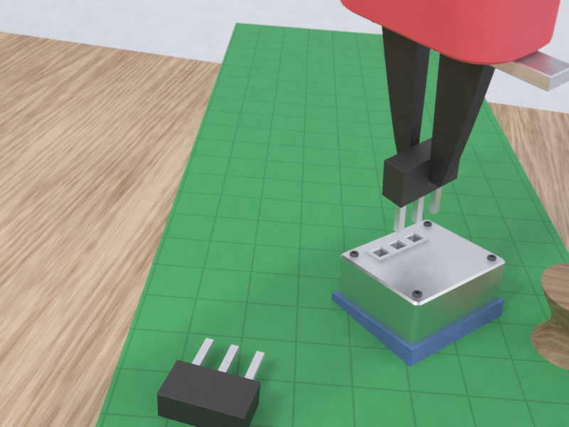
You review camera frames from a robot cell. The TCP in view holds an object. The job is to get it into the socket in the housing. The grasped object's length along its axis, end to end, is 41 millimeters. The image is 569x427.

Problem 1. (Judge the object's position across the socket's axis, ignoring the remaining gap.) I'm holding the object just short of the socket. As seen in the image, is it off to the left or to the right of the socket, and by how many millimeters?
To the right, 8 mm
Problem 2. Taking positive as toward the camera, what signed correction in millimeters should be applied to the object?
+7 mm
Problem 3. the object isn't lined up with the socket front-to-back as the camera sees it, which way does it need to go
forward, toward the camera
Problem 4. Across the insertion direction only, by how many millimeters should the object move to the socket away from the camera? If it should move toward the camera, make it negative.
-7 mm
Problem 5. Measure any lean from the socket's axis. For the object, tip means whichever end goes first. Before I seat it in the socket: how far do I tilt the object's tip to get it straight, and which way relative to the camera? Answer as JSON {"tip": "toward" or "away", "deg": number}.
{"tip": "toward", "deg": 11.2}
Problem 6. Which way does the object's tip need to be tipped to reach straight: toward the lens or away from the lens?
Toward the lens, by 11.2°.
